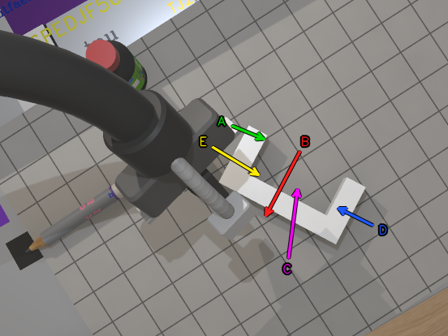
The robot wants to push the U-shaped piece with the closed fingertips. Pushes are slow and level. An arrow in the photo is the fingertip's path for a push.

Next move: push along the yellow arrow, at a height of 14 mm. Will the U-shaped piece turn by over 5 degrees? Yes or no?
No
